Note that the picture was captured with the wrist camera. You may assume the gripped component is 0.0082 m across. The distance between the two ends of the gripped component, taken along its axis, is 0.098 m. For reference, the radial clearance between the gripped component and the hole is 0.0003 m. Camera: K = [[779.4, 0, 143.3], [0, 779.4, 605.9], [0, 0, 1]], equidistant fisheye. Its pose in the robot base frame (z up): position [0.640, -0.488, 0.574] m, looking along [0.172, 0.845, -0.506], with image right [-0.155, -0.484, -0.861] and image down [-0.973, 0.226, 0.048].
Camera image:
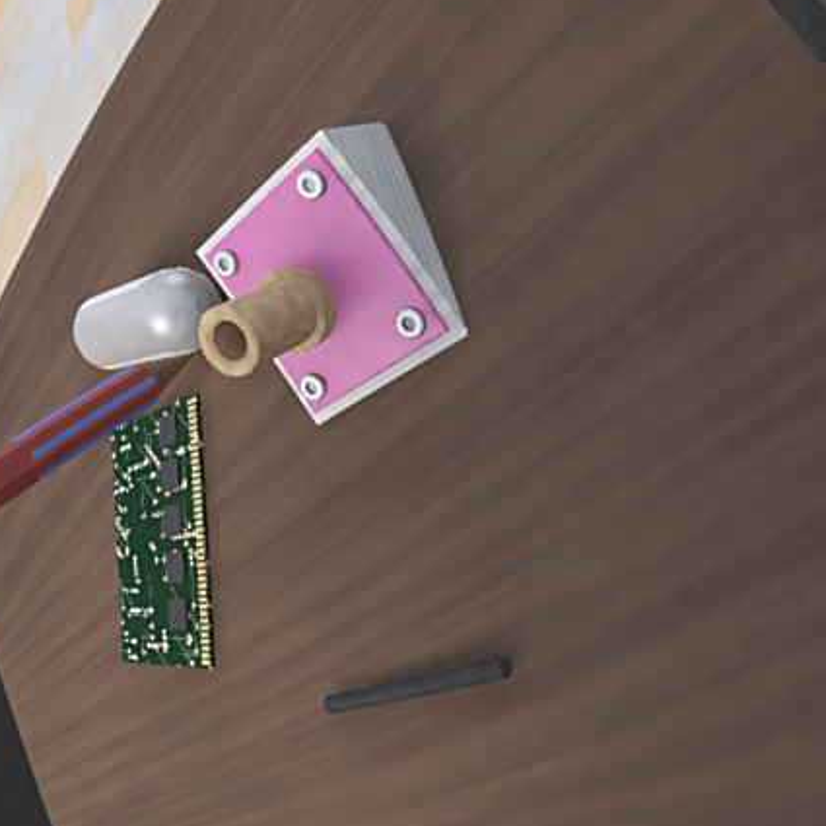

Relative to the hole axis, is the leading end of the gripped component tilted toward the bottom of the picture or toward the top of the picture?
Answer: Up

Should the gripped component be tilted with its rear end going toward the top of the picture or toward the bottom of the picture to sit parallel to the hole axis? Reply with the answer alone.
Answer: Up

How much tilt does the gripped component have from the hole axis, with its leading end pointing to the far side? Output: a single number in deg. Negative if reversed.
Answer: -6

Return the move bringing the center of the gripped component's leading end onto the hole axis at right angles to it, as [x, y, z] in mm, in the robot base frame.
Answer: [-0.9, 0.1, -0.5]

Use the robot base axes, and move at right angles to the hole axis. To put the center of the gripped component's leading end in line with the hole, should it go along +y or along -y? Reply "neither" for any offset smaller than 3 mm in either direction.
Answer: neither

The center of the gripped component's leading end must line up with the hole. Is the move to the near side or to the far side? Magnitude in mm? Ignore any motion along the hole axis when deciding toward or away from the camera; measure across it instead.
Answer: 0.1 mm to the near side

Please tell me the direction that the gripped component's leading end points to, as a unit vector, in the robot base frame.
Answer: [0.53, -0.11, -0.84]

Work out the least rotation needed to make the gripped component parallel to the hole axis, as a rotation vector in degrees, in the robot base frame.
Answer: [6, 2, 3]

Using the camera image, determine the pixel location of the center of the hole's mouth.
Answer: x=227, y=342

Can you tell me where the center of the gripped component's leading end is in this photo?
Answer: x=192, y=353

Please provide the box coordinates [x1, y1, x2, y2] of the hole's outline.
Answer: [209, 321, 244, 362]

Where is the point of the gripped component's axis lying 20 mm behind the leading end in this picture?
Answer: x=117, y=400

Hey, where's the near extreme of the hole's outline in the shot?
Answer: x=241, y=335

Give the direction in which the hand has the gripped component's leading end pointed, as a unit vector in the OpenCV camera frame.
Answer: [0.70, -0.58, 0.42]

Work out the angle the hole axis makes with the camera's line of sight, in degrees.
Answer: 43

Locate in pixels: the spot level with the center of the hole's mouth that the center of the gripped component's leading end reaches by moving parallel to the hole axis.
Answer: x=224, y=337

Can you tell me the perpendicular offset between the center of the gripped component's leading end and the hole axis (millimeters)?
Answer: 1.0
